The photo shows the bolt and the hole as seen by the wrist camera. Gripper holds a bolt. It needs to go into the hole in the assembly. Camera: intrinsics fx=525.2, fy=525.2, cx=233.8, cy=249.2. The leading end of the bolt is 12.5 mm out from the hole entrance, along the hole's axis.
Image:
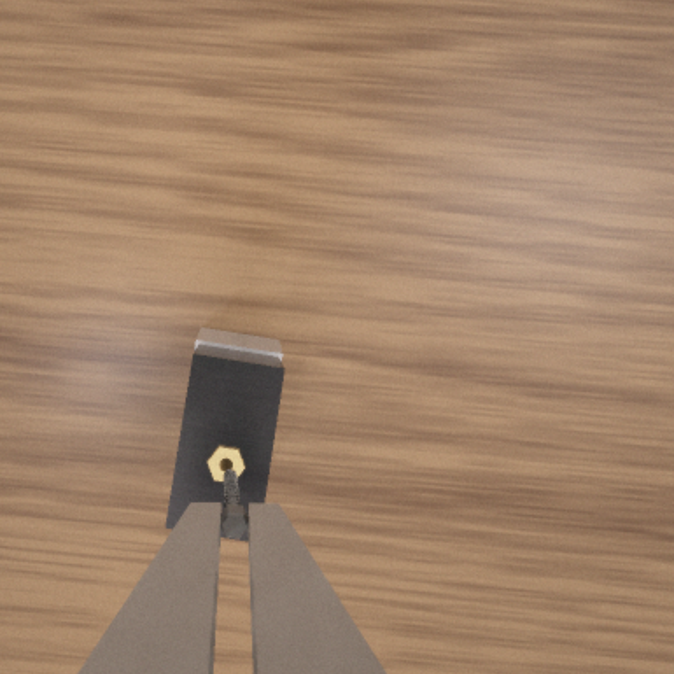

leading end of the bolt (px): (230, 475)
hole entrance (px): (226, 465)
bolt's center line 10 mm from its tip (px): (232, 503)
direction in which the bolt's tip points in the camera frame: [-0.05, -0.10, 0.99]
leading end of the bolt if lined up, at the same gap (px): (224, 485)
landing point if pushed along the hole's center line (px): (230, 455)
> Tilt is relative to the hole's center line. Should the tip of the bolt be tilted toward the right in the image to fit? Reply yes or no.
yes
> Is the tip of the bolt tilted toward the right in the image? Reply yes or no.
no
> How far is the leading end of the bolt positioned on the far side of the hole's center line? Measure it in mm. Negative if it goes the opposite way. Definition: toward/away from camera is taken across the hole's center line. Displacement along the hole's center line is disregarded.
-2.2
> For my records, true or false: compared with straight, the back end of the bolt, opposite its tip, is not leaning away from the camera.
False
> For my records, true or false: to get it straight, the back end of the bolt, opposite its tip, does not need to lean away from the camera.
True
